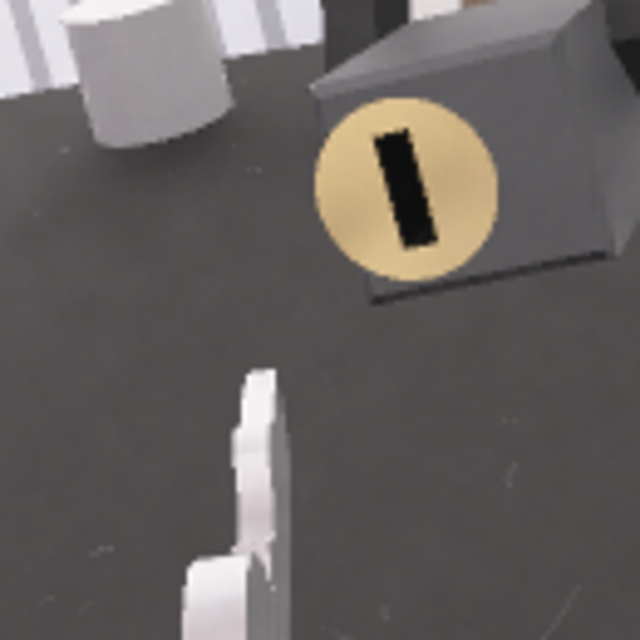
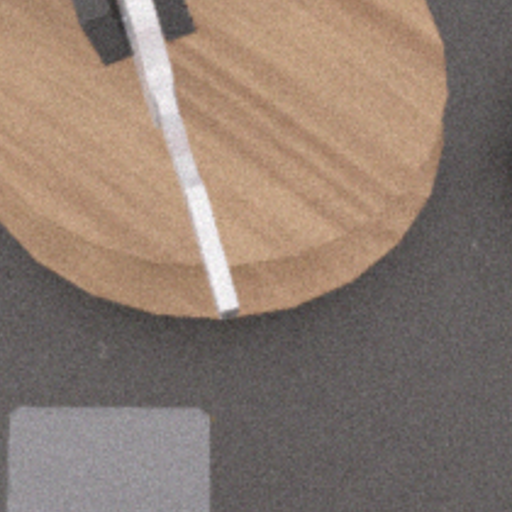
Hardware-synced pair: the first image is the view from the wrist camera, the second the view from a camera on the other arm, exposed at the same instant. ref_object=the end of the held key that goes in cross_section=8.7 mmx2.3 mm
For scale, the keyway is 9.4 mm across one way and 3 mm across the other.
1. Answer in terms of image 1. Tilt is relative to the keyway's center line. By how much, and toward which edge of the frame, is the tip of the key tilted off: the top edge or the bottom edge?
10° toward the top edge
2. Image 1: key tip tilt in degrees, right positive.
-16
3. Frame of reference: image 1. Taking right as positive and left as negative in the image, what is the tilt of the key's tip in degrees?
-16°
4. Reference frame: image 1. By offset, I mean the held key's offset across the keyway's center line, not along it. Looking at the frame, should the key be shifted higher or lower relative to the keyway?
Higher
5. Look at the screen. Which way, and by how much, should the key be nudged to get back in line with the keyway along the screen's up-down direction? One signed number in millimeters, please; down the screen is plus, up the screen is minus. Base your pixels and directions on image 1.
-12 mm
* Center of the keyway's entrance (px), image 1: (405, 189)
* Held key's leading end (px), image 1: (264, 386)
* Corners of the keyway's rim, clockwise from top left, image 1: (372, 136), (408, 128), (439, 242), (403, 250)
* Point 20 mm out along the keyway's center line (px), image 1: (340, 253)
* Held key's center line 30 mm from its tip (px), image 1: (261, 617)
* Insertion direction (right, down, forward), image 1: [0.26, -0.39, 0.89]
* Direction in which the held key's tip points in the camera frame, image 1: [-0.02, -0.55, 0.84]
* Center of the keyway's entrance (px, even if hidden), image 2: (150, 419)
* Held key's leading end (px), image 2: (229, 313)
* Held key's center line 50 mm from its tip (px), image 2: (139, 26)
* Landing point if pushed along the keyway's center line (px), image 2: (230, 431)
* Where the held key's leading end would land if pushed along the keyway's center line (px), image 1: (317, 329)
